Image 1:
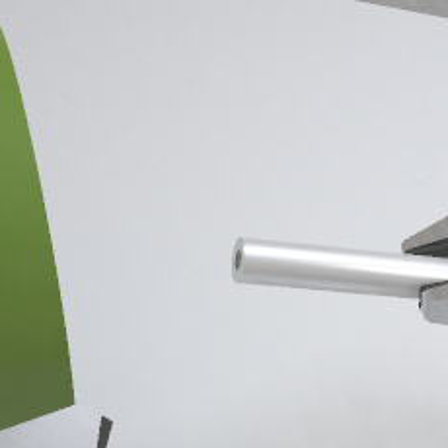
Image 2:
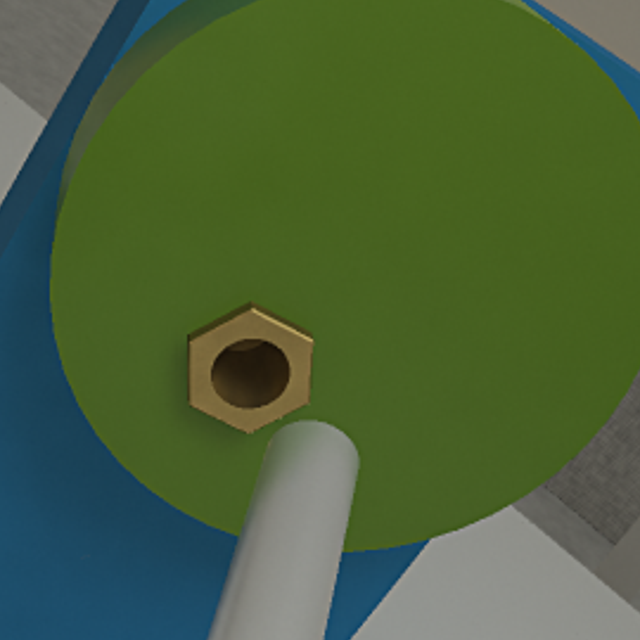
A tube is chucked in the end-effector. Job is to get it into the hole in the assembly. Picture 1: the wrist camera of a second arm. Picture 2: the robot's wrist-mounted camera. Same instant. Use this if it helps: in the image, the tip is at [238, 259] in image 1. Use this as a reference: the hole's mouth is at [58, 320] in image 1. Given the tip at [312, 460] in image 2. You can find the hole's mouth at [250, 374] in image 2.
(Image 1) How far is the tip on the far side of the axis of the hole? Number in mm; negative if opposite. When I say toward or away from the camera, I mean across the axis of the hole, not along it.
-12.6
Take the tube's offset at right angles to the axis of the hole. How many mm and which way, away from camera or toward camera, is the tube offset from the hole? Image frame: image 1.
12.6 mm toward the camera.
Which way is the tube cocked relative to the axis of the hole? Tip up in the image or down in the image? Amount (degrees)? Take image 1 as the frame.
up, 16°
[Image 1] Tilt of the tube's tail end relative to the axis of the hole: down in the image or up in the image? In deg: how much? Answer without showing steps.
down, 16°
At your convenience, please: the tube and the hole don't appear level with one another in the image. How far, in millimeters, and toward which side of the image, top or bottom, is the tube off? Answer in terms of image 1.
Toward the top, 6.3 mm
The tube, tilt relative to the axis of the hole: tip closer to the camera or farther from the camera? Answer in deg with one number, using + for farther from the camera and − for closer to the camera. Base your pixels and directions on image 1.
0
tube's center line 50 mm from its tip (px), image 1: [405, 276]
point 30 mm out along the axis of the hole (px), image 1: [164, 298]
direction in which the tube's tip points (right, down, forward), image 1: [-0.97, -0.10, -0.24]
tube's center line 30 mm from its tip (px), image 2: [274, 606]
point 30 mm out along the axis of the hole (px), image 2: [269, 469]
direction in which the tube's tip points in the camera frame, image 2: [0.20, -0.49, 0.85]
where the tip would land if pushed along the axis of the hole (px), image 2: [272, 301]
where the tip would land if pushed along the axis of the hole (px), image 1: [57, 295]
